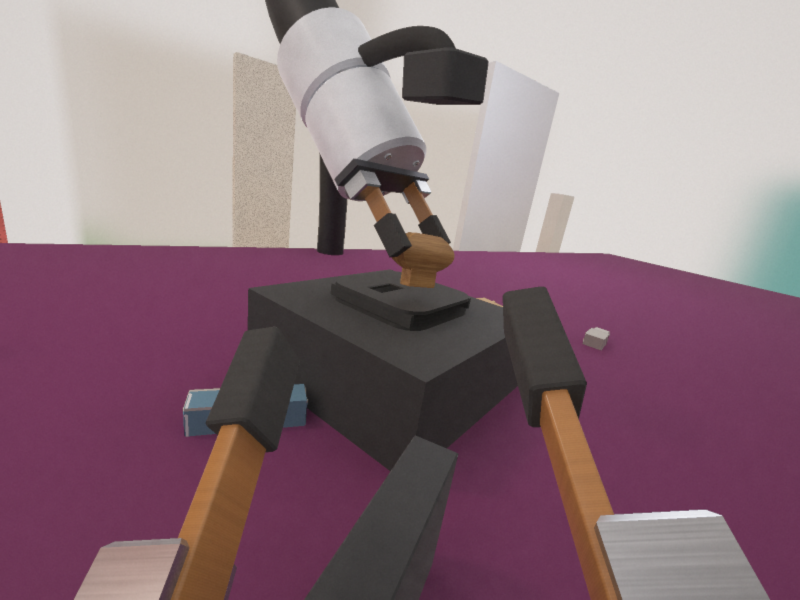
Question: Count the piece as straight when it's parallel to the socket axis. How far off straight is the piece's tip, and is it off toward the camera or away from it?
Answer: 10°, toward the camera
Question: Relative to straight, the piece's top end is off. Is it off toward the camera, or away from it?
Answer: away
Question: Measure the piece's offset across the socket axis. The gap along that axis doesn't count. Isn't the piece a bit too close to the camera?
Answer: Yes
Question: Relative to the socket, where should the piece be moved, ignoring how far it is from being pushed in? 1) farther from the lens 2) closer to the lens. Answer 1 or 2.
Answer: 1
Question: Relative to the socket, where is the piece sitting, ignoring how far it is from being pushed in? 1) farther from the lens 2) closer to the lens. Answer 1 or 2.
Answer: 2
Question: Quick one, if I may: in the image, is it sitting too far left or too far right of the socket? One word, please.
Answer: right
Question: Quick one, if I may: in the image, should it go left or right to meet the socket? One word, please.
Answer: left
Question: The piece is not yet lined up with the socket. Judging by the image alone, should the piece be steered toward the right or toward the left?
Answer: Toward the left
